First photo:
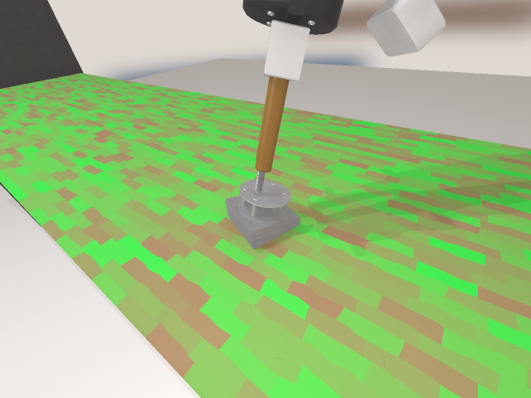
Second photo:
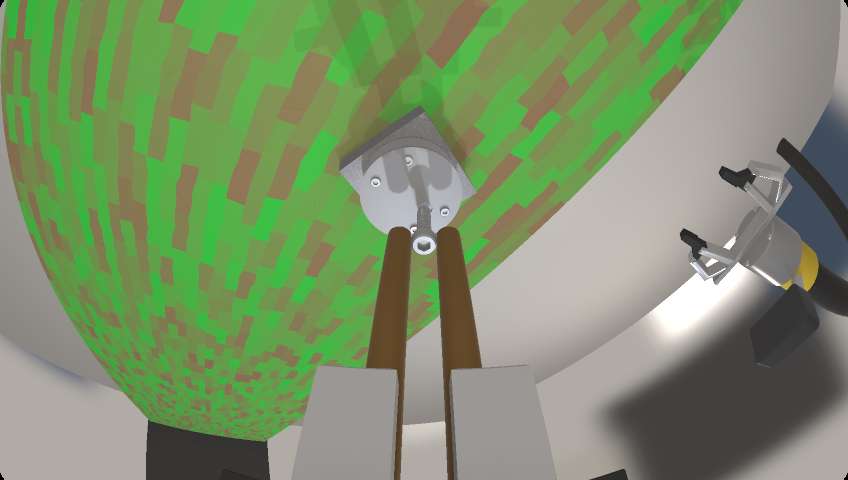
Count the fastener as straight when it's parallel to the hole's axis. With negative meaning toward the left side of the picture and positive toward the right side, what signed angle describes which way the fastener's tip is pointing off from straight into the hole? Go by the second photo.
+4°
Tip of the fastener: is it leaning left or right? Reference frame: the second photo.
Right.
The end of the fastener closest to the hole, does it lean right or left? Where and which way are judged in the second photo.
It leans right.
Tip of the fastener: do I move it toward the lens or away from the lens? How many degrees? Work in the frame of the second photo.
Toward the lens, 2°
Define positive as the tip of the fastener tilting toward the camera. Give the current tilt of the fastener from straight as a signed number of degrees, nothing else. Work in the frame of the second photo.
-2
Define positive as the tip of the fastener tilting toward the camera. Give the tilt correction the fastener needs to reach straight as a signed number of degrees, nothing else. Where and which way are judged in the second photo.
2
